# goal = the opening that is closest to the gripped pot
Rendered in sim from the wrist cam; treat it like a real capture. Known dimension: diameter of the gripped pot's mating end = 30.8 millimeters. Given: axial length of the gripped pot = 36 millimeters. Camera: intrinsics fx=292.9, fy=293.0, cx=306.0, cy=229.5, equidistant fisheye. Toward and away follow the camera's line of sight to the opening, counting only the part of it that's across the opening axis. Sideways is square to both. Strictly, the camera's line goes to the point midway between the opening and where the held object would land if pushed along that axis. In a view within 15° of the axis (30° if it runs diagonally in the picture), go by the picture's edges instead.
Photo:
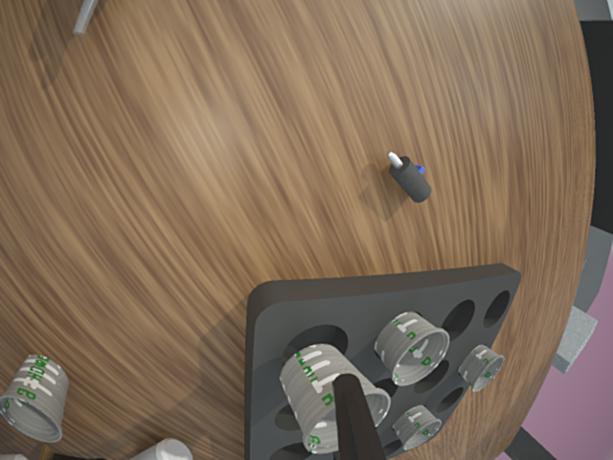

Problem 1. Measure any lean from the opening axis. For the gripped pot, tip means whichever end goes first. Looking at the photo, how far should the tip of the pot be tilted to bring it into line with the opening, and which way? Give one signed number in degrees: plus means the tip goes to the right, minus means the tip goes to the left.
4°
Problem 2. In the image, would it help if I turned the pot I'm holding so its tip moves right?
Yes
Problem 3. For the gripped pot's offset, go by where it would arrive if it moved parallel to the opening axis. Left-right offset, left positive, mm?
6.1 mm
